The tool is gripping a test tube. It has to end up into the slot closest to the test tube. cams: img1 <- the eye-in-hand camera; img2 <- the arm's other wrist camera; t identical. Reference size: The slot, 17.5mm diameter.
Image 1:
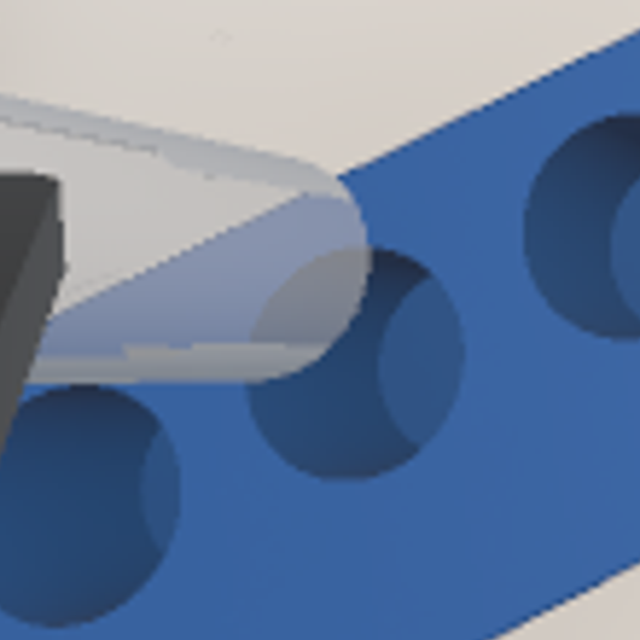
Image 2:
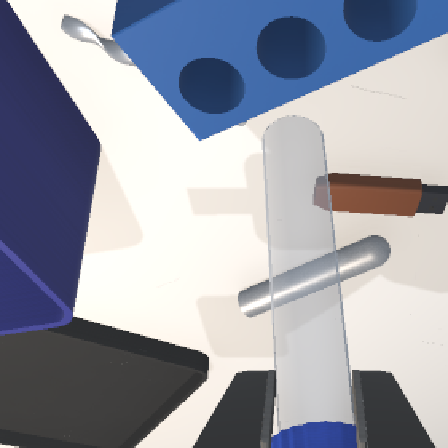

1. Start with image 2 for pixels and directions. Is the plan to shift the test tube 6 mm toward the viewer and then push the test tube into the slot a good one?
Not yet. Tilt the test tube's rear end 3° to the left, pivoting on its tip. Then make that move, and slide it straight in.
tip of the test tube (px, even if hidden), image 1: (270, 267)
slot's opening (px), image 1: (354, 362)
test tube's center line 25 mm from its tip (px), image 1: (121, 252)
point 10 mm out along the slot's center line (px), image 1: (317, 362)
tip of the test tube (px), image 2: (292, 138)
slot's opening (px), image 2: (291, 49)
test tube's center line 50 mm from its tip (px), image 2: (307, 311)
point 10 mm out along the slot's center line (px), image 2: (291, 76)
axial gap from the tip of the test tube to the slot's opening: 24 mm
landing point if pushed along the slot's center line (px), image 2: (292, 71)
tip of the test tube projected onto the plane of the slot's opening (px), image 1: (362, 276)
